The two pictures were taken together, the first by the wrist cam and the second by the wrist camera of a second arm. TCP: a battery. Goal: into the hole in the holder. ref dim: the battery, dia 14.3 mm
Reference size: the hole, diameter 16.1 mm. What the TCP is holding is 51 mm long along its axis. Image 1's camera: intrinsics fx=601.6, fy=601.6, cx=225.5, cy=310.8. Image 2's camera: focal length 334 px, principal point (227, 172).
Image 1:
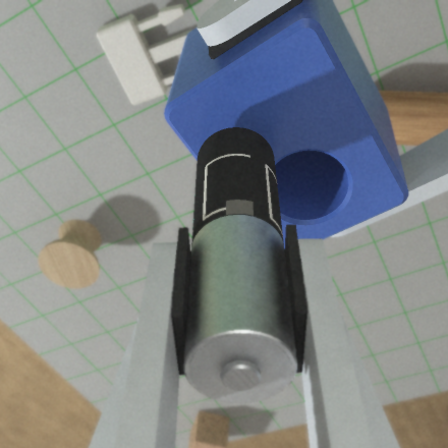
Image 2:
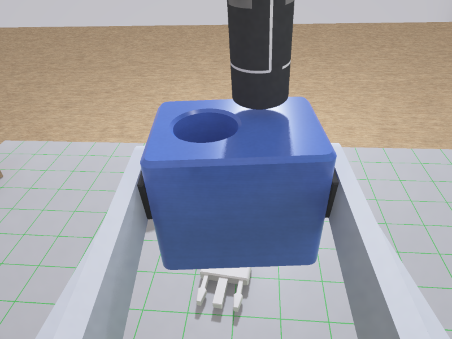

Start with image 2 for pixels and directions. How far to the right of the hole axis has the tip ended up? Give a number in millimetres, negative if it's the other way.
14
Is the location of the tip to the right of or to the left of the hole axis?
right
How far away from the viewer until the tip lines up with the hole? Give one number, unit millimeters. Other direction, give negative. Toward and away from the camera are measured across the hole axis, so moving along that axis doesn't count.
-8
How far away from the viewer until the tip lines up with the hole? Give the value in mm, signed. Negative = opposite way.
-8
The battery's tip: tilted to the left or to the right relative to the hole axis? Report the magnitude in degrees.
right, 2°
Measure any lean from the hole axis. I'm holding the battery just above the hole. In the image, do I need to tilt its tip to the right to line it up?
No
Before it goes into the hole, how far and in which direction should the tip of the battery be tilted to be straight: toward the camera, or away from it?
4° toward the camera
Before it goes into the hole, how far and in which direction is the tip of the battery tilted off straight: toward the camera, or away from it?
4° away from the camera
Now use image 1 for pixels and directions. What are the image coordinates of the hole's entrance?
(307, 189)
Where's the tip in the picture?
(235, 162)
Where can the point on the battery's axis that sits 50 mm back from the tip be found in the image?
(240, 371)
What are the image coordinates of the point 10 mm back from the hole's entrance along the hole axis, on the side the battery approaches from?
(308, 219)
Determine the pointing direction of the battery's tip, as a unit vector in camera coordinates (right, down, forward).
[0.00, -0.70, 0.71]
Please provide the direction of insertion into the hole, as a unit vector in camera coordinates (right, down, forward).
[0.07, -0.71, 0.70]
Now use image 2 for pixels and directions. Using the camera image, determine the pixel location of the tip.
(260, 96)
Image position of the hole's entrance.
(205, 124)
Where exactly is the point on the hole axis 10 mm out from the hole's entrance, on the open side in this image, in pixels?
(202, 84)
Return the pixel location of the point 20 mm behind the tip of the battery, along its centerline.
(260, 13)
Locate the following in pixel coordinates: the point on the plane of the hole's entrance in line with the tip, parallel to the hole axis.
(259, 108)
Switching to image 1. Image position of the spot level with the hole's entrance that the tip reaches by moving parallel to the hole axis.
(236, 152)
